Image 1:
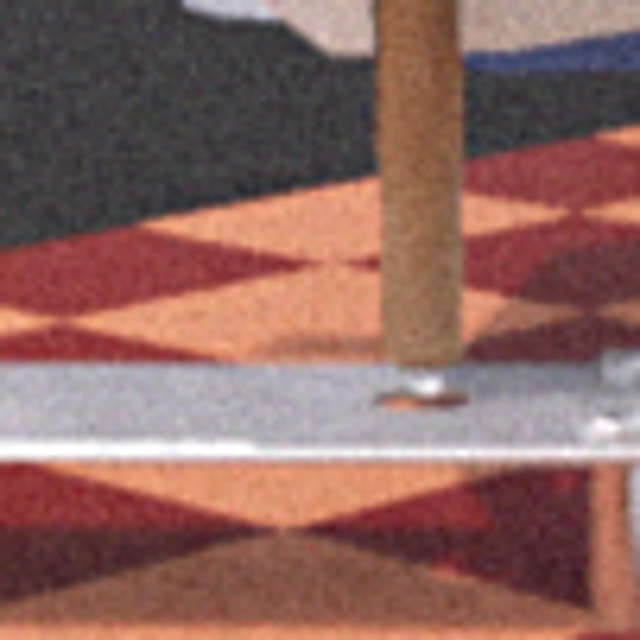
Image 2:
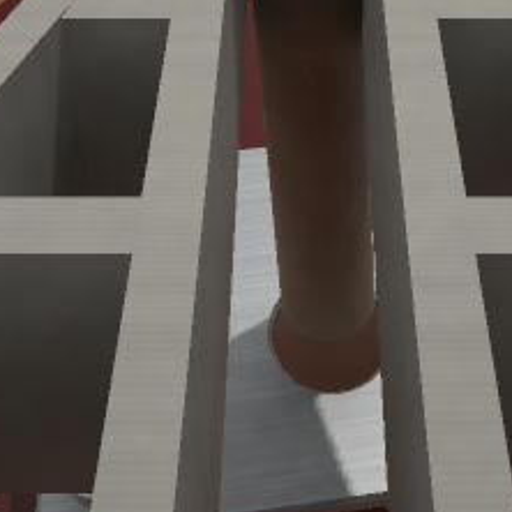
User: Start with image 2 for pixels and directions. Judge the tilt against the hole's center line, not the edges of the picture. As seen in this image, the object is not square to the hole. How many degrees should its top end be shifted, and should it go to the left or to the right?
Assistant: 2 degrees, to the right
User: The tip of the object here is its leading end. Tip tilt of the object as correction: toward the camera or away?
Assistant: As correction, the tip should be tilted 6° away from the camera.
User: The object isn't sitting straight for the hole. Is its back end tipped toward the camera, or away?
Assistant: Away
